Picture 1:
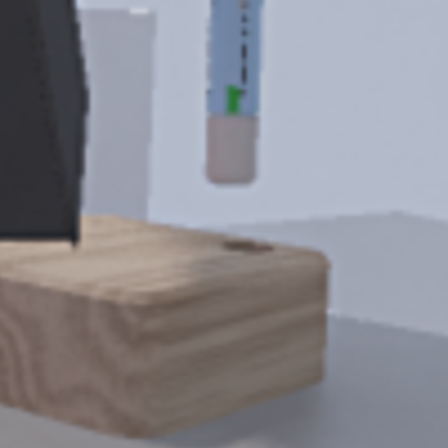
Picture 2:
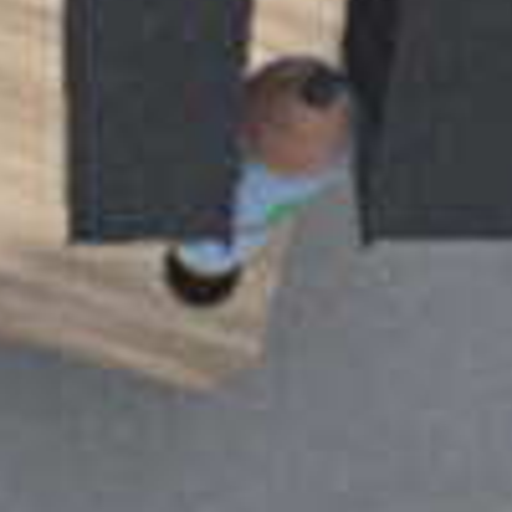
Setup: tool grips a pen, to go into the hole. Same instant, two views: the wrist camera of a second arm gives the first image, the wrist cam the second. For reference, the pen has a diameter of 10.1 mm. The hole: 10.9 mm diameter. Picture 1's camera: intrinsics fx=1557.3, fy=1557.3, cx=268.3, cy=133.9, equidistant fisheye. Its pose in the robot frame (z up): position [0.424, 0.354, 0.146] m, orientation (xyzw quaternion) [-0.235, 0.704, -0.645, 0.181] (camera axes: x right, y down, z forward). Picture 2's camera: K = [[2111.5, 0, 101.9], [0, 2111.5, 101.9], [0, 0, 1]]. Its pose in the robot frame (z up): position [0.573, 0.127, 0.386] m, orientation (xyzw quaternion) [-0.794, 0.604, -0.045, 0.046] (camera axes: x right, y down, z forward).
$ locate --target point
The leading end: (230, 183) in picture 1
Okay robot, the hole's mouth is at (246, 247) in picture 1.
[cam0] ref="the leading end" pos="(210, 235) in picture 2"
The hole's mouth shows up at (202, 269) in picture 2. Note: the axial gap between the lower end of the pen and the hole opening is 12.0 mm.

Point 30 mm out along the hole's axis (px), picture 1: (253, 90)
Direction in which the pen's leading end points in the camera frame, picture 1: [-0.03, 0.99, 0.11]
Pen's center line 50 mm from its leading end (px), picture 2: (237, 200)
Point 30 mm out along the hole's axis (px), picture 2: (217, 257)
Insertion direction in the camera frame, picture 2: [-0.02, 0.13, 0.99]
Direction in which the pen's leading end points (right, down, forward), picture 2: [-0.01, 0.14, 0.99]
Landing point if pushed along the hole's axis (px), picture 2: (204, 241)
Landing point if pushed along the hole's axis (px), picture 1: (227, 244)
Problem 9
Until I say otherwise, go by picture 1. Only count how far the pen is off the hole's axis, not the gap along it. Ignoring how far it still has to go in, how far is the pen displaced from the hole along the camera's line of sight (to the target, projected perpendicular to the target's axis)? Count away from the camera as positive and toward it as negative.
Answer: +1.6 mm
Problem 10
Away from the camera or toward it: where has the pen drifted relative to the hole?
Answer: Away from it
